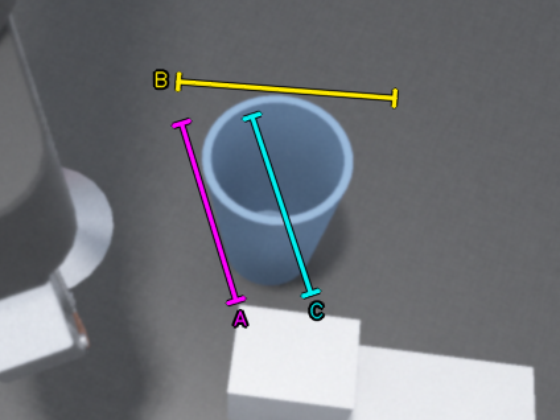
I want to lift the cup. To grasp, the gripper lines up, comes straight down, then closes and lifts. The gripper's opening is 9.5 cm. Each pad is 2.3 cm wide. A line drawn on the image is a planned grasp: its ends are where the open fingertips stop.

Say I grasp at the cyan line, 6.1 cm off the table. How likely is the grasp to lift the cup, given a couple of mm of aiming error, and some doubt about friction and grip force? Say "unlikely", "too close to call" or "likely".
likely
